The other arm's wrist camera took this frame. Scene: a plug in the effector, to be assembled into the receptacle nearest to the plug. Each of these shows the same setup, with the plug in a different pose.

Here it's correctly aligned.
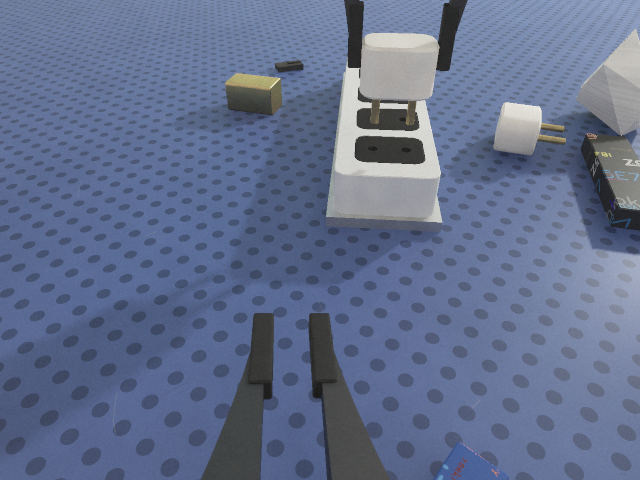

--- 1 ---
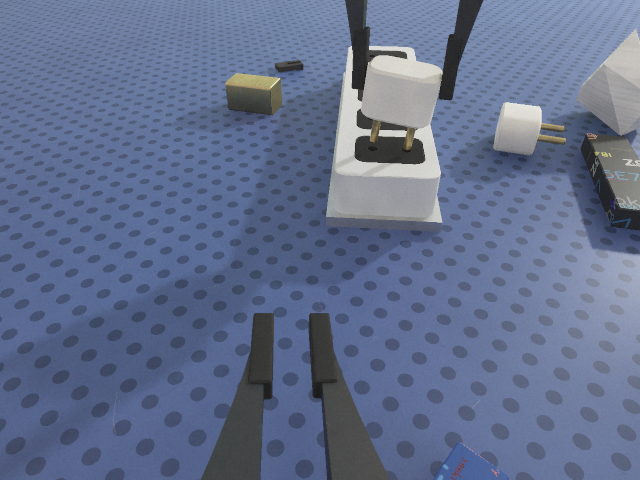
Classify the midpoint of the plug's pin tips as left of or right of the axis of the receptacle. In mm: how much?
0 mm

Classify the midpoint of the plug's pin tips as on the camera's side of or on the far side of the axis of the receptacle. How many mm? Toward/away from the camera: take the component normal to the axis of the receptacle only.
3 mm to the camera's side

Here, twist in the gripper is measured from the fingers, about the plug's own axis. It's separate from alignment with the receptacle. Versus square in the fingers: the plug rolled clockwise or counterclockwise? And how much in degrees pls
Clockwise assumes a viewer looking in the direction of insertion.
0°

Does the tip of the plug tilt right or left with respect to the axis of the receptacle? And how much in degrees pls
5° left
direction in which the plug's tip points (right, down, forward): [-0.09, 0.76, 0.64]

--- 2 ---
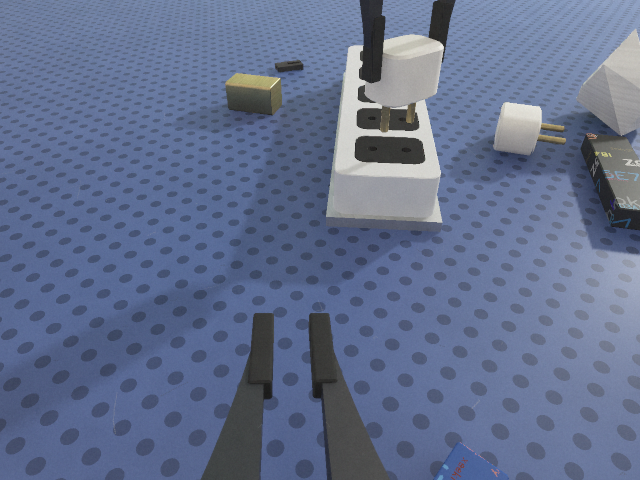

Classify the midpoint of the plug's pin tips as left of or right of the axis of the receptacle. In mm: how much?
3 mm right

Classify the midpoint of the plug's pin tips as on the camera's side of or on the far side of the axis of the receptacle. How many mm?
2 mm to the far side

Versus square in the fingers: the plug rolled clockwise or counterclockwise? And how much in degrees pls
0°

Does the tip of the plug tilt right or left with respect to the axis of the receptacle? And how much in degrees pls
0°

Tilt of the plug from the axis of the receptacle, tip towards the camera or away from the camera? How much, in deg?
0°
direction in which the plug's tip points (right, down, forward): [-0.01, 0.78, 0.63]

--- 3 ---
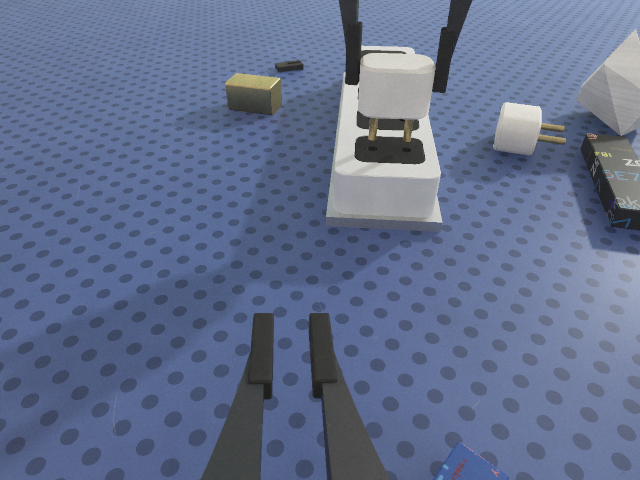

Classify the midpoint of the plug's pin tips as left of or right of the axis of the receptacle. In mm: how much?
0 mm

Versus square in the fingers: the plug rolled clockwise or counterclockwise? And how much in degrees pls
8° counterclockwise

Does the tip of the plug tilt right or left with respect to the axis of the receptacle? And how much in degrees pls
0°

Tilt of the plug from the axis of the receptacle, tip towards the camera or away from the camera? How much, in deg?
0°
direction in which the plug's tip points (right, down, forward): [-0.01, 0.78, 0.63]

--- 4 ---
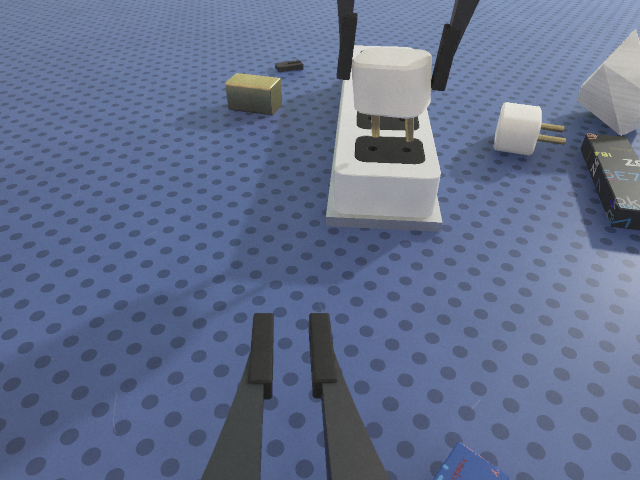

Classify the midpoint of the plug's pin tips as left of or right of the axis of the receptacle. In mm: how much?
1 mm right

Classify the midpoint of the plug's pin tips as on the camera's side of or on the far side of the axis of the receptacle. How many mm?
7 mm to the camera's side

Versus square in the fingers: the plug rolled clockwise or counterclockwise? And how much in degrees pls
23° clockwise

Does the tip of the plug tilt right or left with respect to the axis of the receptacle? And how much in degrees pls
6° right
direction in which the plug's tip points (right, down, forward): [0.10, 0.78, 0.62]

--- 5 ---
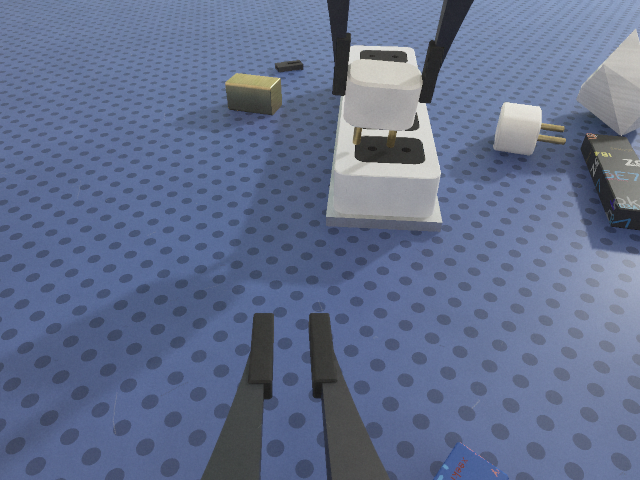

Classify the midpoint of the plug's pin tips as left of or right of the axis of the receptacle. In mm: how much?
9 mm left

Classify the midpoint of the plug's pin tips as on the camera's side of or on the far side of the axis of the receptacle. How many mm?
1 mm to the camera's side

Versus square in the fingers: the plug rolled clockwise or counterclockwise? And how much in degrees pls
0°

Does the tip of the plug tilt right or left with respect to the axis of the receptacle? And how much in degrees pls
4° left

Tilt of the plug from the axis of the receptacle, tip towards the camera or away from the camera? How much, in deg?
8° away
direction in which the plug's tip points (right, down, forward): [-0.06, 0.68, 0.73]
